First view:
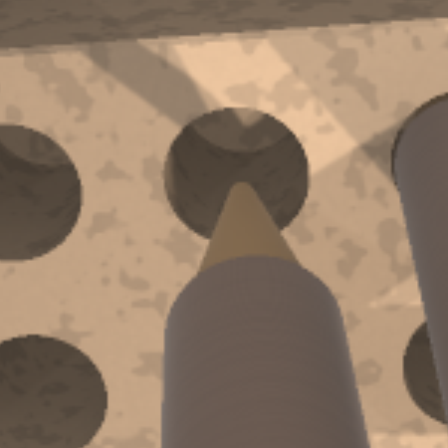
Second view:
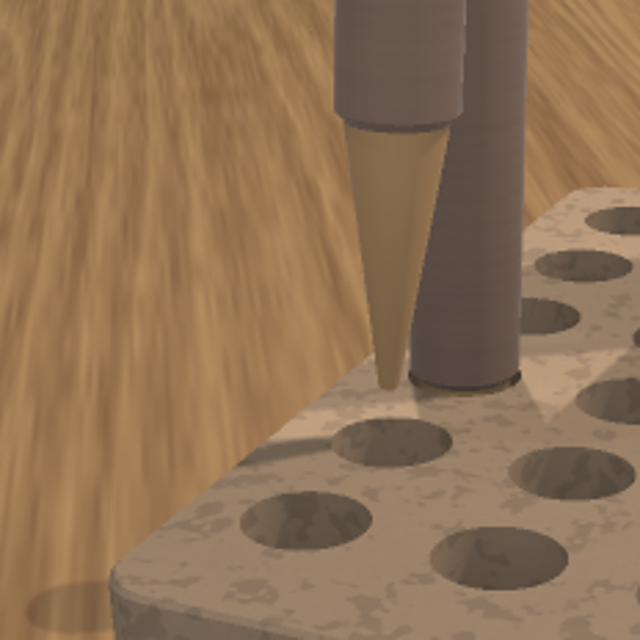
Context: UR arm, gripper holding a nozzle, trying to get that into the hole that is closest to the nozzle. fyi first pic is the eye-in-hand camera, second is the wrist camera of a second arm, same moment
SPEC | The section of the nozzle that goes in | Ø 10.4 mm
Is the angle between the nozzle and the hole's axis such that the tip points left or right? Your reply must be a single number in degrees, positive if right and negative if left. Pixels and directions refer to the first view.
-3
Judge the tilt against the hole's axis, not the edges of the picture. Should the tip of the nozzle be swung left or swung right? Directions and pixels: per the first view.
It should be swung right.
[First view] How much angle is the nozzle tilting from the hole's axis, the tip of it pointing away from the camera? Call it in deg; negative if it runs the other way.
-1
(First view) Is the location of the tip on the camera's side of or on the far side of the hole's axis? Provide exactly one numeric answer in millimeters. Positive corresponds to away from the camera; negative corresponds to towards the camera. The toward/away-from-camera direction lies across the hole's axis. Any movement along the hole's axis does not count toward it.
-0.6
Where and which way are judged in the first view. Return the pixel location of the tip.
[242, 193]
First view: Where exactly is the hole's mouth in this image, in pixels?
[236, 177]
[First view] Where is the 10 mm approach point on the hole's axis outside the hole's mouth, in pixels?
[233, 217]
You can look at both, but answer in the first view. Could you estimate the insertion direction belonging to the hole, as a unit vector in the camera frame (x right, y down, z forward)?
[-0.05, -0.32, 0.95]
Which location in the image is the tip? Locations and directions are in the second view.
[388, 386]
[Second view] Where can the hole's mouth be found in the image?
[391, 441]
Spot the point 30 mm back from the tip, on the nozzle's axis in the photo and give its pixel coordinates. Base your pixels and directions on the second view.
[397, 85]
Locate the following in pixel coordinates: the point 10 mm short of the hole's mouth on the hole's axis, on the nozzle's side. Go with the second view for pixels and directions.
[390, 350]
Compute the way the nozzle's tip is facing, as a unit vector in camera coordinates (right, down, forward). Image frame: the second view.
[-0.02, 0.87, 0.50]
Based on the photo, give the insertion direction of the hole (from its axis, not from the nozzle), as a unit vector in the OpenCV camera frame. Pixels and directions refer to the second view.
[0.02, 0.85, 0.53]
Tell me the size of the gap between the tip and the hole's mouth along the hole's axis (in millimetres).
5.8 mm
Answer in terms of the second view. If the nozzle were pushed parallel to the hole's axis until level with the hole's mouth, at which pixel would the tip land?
[389, 438]
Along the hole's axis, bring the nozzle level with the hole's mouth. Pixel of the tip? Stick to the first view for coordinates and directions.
[243, 171]
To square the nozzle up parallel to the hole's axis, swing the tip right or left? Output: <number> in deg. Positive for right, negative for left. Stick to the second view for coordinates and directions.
2
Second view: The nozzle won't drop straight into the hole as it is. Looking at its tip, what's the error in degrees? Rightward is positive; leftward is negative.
-2°
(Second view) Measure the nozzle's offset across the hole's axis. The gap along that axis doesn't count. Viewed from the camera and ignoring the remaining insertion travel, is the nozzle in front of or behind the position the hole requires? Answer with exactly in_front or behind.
behind
